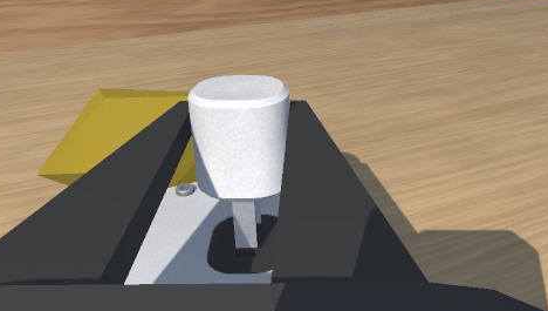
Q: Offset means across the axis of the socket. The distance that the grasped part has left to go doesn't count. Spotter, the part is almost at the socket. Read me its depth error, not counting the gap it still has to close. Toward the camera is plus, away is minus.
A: -1.2 mm
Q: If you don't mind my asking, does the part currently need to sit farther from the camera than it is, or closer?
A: closer
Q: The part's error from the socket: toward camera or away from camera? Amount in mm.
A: Away from camera, 1.2 mm.
